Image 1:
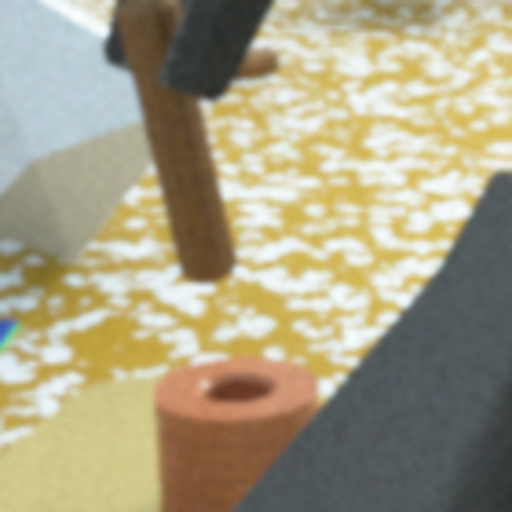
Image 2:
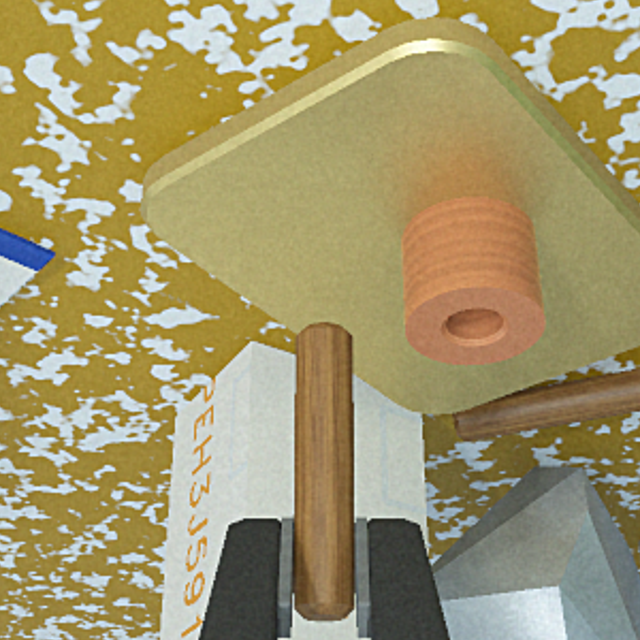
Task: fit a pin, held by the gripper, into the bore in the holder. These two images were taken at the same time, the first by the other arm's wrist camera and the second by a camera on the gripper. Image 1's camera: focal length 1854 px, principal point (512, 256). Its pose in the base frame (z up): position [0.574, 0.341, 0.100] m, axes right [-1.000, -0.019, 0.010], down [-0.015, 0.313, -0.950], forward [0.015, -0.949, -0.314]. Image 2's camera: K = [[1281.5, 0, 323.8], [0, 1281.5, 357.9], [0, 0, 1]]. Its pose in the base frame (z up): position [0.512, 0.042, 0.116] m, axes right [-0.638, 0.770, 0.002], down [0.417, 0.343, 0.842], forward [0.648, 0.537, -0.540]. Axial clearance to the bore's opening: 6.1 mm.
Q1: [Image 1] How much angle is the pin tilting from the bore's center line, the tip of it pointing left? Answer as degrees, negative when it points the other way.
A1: -10
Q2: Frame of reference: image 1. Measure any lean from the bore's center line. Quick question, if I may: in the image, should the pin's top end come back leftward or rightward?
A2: It should come back 10° rightward.
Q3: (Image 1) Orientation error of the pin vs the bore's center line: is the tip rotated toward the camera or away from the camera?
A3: Away
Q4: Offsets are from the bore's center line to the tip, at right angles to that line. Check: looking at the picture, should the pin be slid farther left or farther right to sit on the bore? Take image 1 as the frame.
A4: Farther right
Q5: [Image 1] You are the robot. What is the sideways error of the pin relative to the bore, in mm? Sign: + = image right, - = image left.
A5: -2 mm
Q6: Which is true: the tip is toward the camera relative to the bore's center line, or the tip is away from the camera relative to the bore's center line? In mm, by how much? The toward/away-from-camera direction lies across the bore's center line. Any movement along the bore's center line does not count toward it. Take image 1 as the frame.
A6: Away, 22 mm
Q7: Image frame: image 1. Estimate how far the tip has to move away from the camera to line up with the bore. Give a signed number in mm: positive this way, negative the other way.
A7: -22
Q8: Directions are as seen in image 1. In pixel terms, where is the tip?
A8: (211, 275)
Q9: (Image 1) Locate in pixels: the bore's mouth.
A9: (236, 387)
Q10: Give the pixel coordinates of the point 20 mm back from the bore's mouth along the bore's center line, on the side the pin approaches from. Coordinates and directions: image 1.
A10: (230, 217)
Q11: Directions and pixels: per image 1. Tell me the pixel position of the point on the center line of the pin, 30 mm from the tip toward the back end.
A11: (156, 44)
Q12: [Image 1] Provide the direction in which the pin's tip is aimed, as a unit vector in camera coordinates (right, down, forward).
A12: [0.15, 0.89, 0.42]
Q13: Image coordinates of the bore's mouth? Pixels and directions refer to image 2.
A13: (474, 327)
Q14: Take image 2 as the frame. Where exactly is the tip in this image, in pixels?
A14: (324, 330)
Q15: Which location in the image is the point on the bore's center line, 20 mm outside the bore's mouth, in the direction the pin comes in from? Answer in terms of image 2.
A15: (485, 461)
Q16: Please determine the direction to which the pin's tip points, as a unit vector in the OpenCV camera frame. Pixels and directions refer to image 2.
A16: [0.00, -0.93, 0.36]
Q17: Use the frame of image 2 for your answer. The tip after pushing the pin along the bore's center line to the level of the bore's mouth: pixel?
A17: (324, 290)
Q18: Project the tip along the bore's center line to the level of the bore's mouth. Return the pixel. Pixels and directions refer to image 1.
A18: (213, 322)
